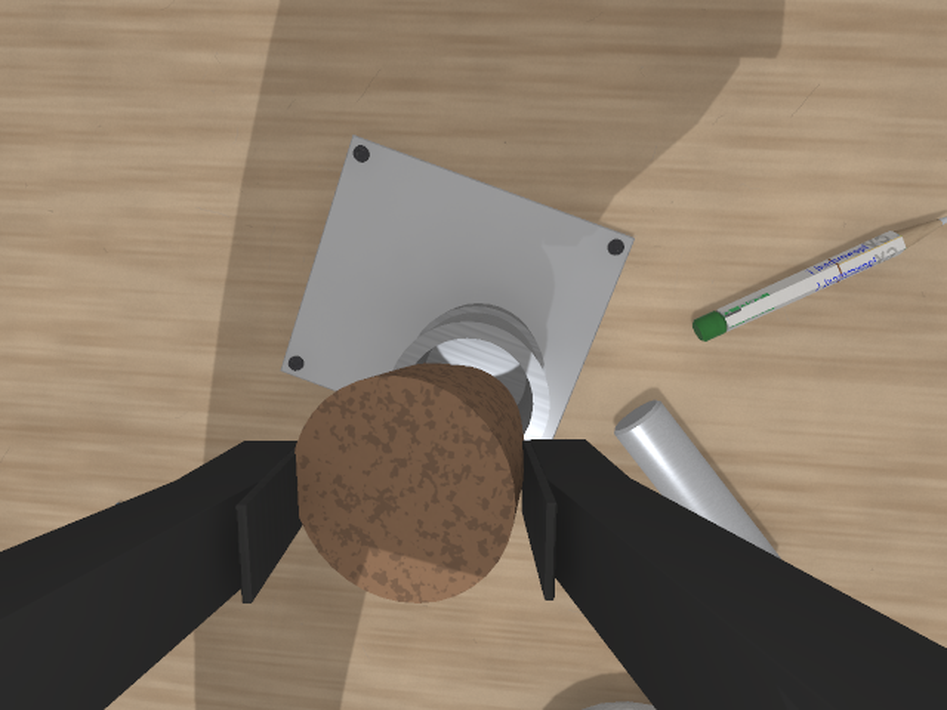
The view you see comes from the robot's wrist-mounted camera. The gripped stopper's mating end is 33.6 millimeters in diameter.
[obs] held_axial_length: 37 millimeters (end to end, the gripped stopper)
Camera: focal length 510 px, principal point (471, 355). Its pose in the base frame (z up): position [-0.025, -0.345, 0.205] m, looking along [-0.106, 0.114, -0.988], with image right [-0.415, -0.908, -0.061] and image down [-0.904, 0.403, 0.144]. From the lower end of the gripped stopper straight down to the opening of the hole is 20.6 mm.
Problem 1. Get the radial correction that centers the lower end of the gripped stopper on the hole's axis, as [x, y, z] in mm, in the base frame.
[0.0, 0.0, 0.0]
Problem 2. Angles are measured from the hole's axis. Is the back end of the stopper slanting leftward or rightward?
It slants leftward.
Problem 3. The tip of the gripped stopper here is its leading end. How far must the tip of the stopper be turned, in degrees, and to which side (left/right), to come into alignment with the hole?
10 degrees, left
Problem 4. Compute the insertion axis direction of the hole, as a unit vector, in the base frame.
[0.00, 0.00, -1.00]
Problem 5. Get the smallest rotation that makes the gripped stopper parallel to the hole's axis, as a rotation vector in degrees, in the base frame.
[9, -4, 0]
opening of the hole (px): (467, 403)
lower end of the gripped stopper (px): (461, 425)
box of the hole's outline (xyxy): [403, 338, 532, 465]
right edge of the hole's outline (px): (533, 404)
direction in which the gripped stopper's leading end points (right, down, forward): [0.24, -0.14, 0.96]
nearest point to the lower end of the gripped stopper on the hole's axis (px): (461, 425)
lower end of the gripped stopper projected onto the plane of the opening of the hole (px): (467, 403)
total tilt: 10 degrees
